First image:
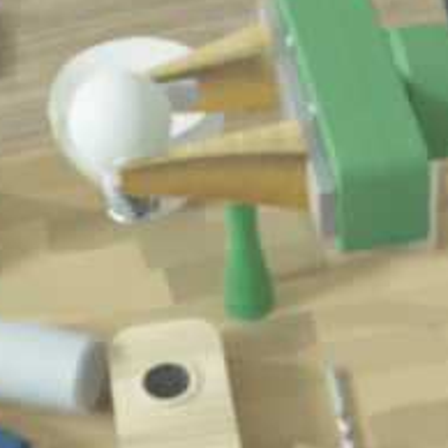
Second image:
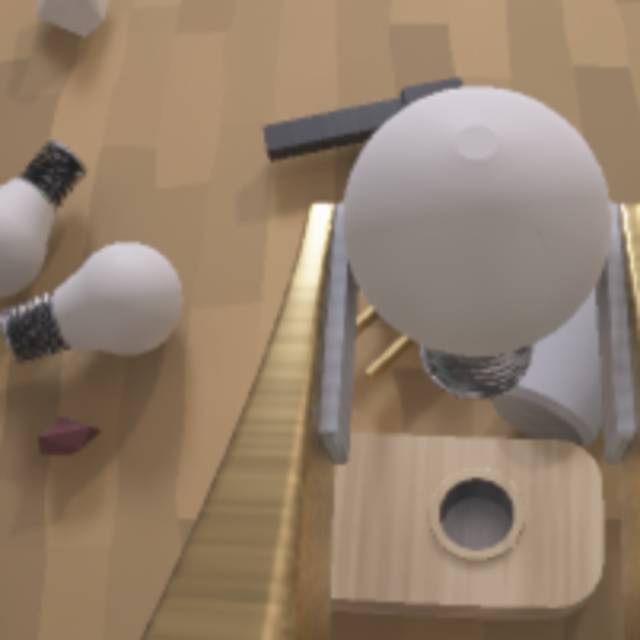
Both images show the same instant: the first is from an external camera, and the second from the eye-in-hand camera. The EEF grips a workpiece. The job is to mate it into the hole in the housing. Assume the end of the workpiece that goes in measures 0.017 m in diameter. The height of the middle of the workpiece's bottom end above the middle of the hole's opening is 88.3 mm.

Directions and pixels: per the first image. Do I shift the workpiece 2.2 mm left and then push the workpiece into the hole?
Not yet. That move goes the wrong way. Move the workpiece 2.2 mm right. Then slide it straight in.
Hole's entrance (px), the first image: (166, 381)
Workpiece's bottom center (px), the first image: (133, 205)
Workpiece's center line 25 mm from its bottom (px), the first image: (125, 147)
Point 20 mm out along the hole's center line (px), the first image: (161, 344)
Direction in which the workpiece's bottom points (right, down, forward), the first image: [-0.04, 0.66, 0.75]
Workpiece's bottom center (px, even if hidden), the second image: (477, 350)
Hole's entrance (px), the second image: (476, 513)
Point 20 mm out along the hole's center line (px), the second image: (476, 490)
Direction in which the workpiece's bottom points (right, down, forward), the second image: [0.00, 0.48, 0.88]
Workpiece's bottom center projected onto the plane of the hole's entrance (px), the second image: (477, 505)
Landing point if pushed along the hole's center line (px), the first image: (160, 381)
